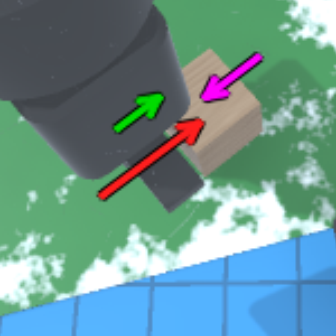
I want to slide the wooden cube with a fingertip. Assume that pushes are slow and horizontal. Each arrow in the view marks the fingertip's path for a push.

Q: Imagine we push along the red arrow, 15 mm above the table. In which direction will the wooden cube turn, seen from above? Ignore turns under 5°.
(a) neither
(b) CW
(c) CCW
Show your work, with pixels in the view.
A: The push goes from [102, 195] to [198, 123].
In the view, it goes mostly right.
The center of mass is at [207, 114].
The push's line passes through the center of mass.
Pushing right, through the center of mass, slides it with almost no turn.
Answer: a
